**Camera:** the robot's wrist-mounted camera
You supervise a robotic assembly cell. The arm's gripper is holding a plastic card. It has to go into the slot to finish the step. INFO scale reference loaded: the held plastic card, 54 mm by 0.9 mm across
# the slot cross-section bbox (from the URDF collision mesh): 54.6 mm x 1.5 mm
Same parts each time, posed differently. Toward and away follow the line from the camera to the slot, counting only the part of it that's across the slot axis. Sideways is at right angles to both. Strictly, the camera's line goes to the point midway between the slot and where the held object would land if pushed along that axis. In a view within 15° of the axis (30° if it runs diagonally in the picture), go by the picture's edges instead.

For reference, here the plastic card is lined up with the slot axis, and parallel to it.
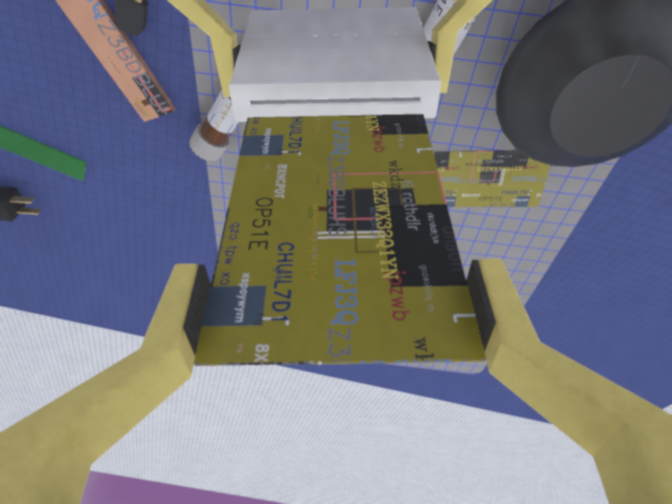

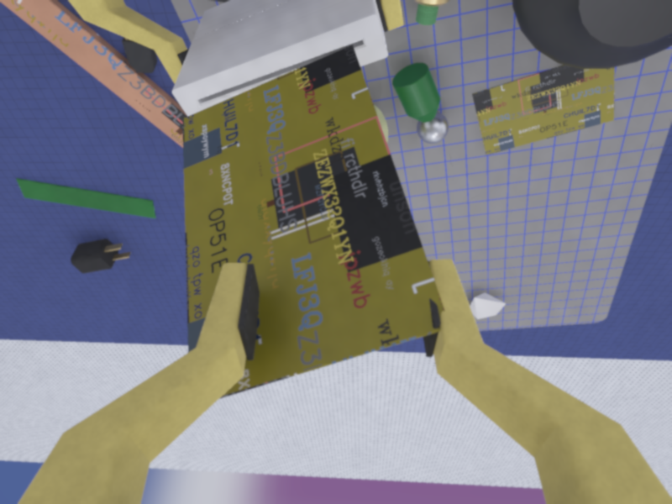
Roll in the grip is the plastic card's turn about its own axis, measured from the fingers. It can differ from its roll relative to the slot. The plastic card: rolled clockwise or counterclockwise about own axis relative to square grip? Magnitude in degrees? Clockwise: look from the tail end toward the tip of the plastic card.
18.4° counterclockwise
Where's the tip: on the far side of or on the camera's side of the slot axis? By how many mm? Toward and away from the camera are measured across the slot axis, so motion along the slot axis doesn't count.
1 mm to the camera's side
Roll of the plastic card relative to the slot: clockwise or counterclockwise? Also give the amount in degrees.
0.3° counterclockwise
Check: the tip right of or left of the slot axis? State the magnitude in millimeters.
3 mm left
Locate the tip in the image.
(265, 83)
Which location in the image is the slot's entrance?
(277, 74)
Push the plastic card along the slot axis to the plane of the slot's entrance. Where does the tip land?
(267, 68)
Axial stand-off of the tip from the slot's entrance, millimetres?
9 mm

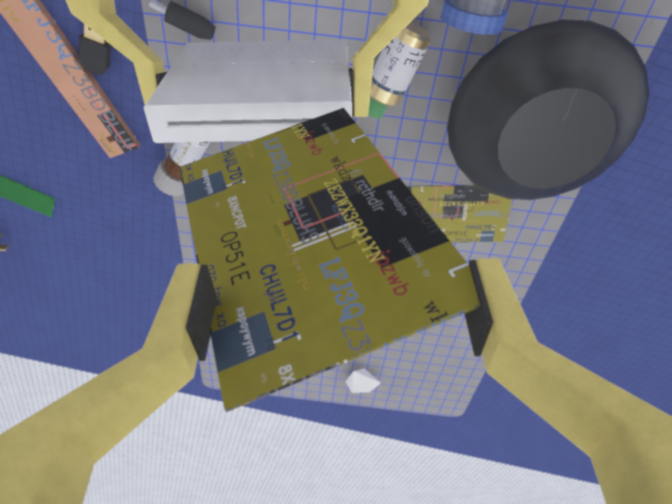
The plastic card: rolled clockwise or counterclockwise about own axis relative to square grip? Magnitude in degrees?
10.8° counterclockwise
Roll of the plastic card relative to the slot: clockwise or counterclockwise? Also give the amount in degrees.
11.0° counterclockwise
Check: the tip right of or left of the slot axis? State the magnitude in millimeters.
5 mm right
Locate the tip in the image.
(263, 137)
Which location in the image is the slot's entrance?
(250, 122)
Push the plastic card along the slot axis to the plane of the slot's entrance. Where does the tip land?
(266, 122)
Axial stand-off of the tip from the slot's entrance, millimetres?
10 mm

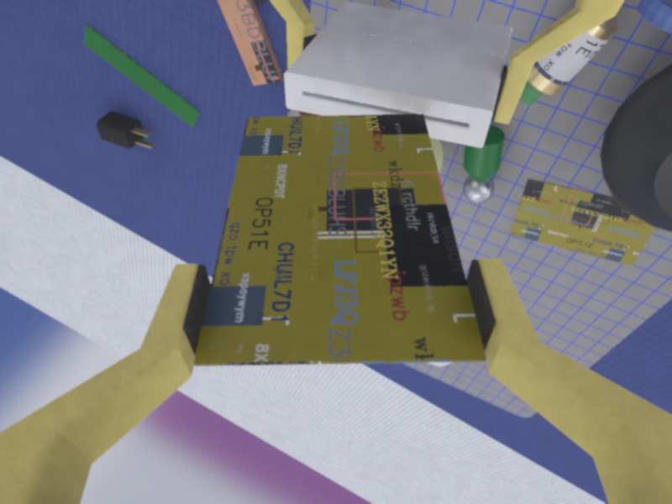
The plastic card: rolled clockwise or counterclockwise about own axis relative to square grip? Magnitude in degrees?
0.0°
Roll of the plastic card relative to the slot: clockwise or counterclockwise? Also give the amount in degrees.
1.9° counterclockwise
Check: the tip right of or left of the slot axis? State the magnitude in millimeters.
11 mm left
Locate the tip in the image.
(335, 116)
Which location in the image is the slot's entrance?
(381, 109)
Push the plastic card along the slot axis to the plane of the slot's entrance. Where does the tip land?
(345, 100)
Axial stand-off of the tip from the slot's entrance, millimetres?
9 mm

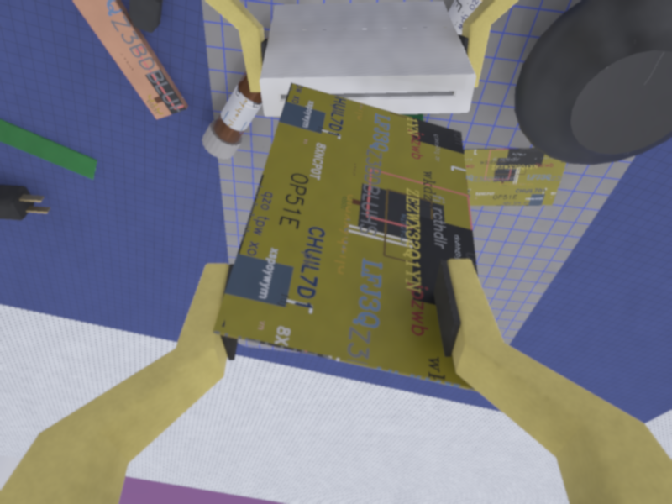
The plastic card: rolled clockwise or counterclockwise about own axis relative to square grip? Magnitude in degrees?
15.4° clockwise
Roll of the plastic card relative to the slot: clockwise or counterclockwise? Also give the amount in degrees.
15.5° clockwise
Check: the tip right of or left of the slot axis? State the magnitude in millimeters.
3 mm right
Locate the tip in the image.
(377, 108)
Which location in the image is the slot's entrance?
(367, 96)
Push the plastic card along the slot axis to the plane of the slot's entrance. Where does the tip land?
(375, 95)
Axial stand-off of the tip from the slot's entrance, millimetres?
8 mm

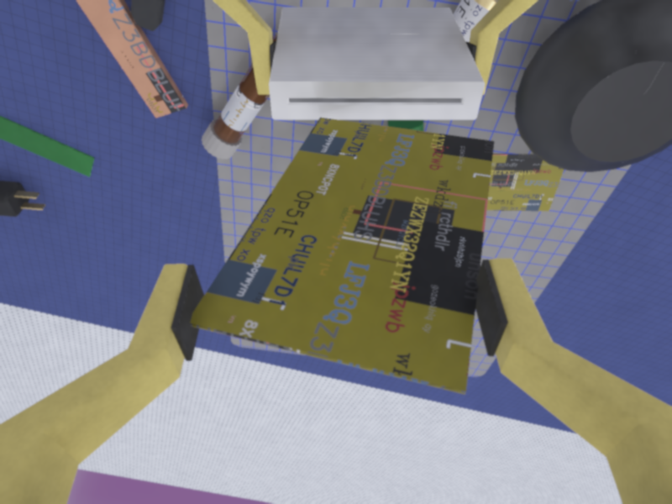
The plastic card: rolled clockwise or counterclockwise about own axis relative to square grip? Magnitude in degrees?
0.4° clockwise
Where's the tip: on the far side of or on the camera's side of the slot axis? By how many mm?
6 mm to the far side
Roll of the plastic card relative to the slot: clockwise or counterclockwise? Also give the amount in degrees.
1.3° counterclockwise
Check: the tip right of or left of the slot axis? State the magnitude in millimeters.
7 mm right
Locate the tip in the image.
(403, 129)
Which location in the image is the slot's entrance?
(375, 101)
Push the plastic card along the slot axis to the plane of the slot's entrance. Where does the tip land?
(400, 113)
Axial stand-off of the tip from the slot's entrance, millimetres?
9 mm

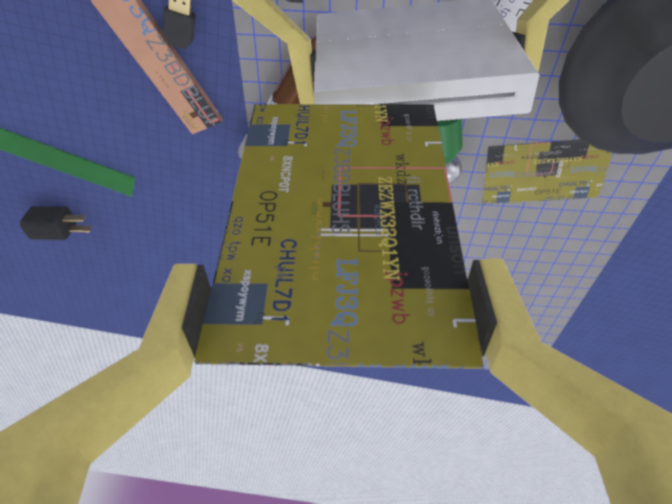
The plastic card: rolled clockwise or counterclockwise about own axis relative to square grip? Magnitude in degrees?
0.1° counterclockwise
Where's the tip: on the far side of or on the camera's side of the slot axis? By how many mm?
5 mm to the camera's side
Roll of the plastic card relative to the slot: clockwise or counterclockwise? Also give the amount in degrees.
4.1° clockwise
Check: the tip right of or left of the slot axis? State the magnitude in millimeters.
24 mm left
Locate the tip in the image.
(343, 105)
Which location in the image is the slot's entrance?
(424, 102)
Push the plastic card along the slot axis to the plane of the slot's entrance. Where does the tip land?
(343, 102)
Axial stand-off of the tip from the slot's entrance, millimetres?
1 mm
